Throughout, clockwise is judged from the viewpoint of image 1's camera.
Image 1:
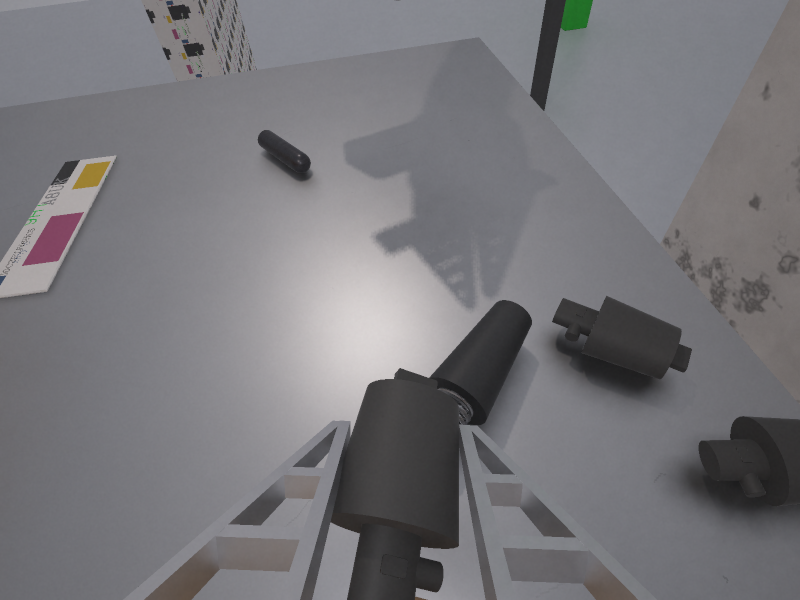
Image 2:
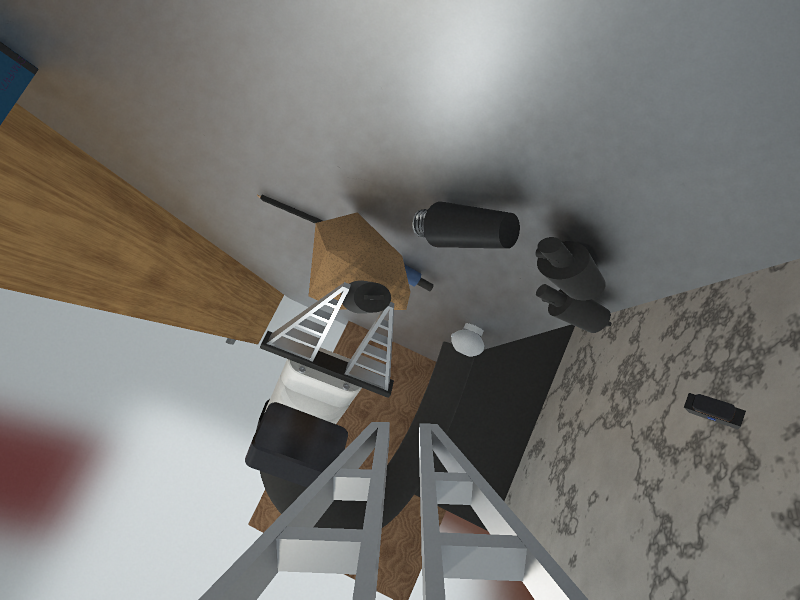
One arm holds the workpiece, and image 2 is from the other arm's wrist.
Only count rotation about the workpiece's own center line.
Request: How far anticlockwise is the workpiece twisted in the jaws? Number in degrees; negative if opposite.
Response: -22

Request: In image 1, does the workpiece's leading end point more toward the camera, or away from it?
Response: away

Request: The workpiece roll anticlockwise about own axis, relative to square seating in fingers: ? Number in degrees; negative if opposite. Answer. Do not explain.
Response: -22
